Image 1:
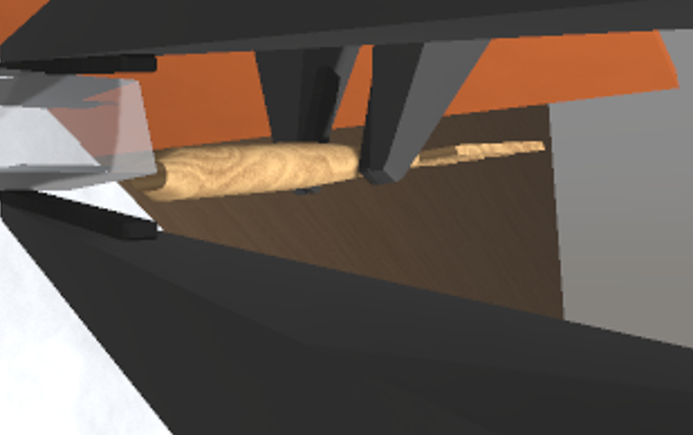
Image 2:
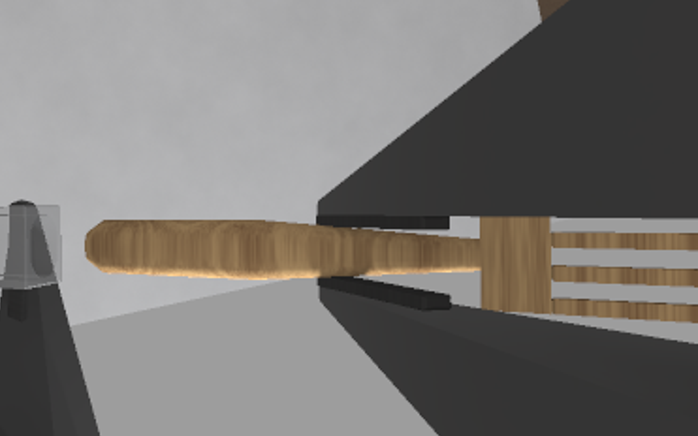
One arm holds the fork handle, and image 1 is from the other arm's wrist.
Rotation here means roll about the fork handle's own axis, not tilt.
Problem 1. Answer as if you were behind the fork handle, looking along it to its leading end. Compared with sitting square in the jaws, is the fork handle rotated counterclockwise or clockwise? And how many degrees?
0°
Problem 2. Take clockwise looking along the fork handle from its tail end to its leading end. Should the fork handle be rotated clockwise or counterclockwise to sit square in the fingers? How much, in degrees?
0°
